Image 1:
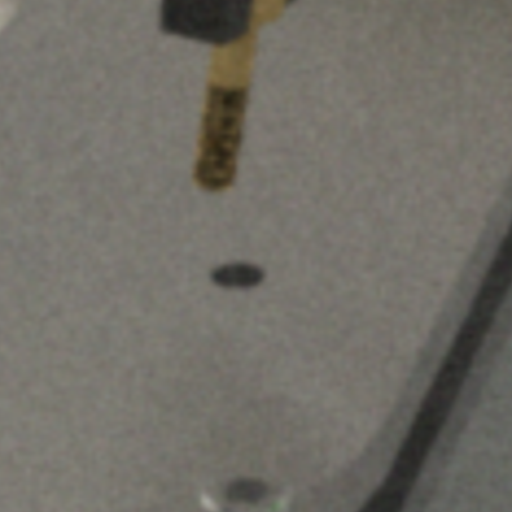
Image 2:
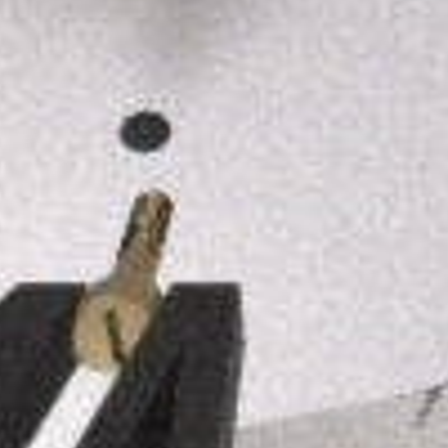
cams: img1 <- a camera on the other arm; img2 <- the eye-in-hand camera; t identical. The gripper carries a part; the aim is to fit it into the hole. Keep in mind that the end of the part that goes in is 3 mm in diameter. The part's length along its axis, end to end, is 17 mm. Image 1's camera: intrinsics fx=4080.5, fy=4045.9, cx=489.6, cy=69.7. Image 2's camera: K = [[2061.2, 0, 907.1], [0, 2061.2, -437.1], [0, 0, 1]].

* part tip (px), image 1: x=212, y=181
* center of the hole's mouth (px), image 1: x=237, y=276
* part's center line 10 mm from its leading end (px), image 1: x=232, y=54
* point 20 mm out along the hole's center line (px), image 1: x=235, y=14
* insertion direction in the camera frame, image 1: [-0.02, 0.89, 0.45]
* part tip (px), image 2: x=153, y=208
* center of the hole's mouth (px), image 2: x=145, y=132
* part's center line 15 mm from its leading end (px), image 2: x=119, y=322
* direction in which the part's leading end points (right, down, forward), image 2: [-0.21, -0.19, 0.96]
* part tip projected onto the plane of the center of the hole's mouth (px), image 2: x=167, y=143
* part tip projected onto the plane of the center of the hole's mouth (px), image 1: x=213, y=282

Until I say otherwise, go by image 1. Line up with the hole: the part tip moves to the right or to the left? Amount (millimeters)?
right, 2 mm

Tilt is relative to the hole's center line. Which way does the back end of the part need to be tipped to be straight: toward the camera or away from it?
The back end needs to be tipped away from the camera.

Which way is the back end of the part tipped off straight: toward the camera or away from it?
The back end is tipped toward the camera.

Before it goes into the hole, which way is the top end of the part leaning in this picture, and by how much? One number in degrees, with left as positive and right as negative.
-8°

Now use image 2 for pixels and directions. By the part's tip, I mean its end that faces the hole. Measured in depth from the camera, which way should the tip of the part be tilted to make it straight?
Toward the camera

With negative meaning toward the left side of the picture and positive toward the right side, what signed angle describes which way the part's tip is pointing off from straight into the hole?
+2°

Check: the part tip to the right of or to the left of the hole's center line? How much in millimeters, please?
right, 2 mm

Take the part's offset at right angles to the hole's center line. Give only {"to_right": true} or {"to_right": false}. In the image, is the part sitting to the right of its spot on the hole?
{"to_right": true}
